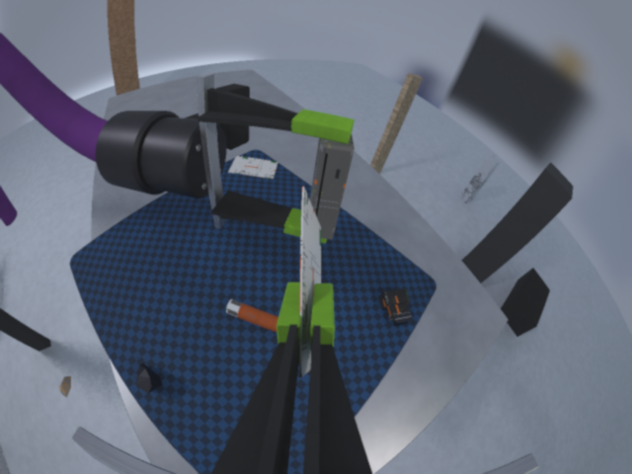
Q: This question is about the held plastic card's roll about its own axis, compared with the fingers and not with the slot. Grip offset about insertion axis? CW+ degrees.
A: -8°
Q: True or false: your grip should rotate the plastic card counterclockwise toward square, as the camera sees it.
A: False
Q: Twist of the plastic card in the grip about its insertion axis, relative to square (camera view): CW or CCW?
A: CCW
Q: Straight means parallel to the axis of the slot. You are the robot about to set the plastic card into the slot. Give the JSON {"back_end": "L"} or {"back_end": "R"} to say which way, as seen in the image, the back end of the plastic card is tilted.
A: {"back_end": "R"}
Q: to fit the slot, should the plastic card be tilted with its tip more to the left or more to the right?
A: right
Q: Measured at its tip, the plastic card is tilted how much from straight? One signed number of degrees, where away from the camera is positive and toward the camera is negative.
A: -25°
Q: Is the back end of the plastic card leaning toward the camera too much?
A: No
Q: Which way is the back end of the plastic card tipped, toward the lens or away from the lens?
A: Away from the lens
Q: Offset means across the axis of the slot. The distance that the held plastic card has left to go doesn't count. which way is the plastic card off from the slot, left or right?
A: left
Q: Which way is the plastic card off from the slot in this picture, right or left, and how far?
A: Left, 3.5 mm
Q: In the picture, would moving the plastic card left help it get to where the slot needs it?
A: No
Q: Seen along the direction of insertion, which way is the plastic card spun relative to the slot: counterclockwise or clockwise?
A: It's spun counterclockwise.
